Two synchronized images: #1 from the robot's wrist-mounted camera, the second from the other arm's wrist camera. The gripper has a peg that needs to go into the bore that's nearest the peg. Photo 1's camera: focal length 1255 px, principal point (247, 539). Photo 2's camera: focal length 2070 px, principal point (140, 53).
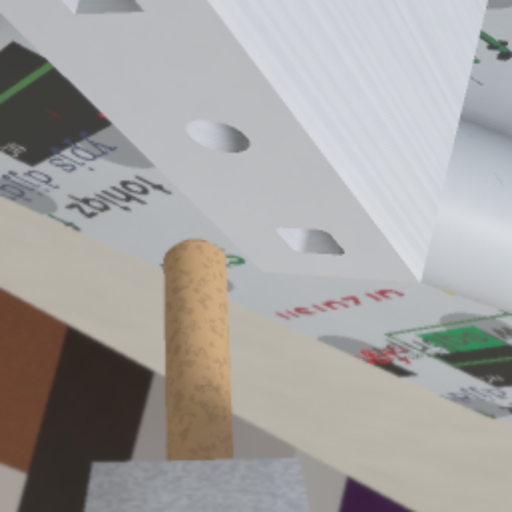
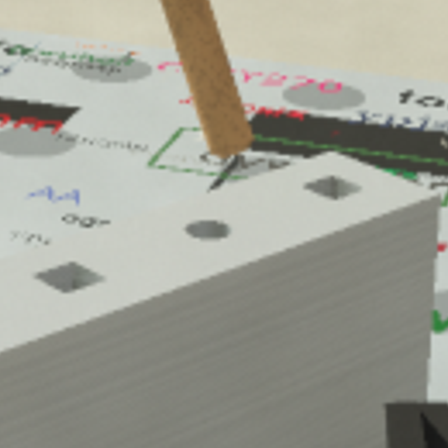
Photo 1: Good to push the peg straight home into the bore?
No. Tilt the peg's back end 13.4 degrees to the left and 17.6 degrees further from the camera, pivoting on its tip. Shift the peg 1 mm to the left and 3 mm nearer to the camera. Then slide it straight in.
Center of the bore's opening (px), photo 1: (218, 136)
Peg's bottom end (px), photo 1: (194, 251)
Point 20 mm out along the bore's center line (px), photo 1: (168, 325)
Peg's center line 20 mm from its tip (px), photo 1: (199, 427)
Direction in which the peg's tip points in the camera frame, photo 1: [-0.04, -0.92, 0.38]
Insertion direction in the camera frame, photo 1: [0.24, -0.96, 0.12]
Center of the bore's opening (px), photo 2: (208, 230)
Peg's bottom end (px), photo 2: (233, 152)
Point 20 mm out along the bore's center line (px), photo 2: (212, 92)
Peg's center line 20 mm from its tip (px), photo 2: (188, 12)
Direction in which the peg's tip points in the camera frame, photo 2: [0.31, 0.94, 0.12]
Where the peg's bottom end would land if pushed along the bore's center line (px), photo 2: (231, 227)
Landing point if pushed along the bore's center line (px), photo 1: (221, 151)
